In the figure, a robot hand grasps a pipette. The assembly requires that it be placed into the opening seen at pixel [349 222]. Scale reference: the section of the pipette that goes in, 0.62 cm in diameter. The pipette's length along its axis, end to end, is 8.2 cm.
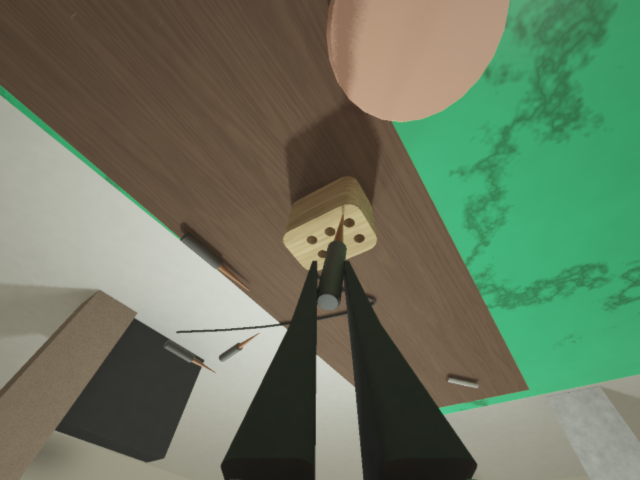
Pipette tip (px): (343, 215)
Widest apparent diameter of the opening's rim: 12 px
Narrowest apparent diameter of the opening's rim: 10 px
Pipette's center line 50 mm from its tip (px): (335, 257)
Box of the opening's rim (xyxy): [343, 218, 355, 227]
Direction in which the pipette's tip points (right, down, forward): [0.14, -0.49, 0.86]
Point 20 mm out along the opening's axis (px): (349, 241)
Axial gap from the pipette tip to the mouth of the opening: 0.2 mm
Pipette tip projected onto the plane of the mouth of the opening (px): (343, 215)
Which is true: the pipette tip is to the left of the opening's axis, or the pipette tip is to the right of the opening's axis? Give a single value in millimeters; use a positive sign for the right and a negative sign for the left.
-3.9
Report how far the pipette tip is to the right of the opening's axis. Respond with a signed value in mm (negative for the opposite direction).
-3.9
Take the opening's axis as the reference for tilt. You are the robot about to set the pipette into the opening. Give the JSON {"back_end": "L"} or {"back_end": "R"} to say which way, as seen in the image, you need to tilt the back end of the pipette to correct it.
{"back_end": "R"}
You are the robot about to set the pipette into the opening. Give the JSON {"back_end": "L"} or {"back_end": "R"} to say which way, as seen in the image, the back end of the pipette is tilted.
{"back_end": "L"}
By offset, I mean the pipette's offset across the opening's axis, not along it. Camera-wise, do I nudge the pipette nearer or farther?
farther
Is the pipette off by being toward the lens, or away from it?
Toward the lens, 6.0 mm.
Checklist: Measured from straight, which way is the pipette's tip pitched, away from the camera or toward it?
The tip is pitched 8° away from the camera.
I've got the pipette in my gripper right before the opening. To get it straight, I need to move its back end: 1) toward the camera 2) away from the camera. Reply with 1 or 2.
2
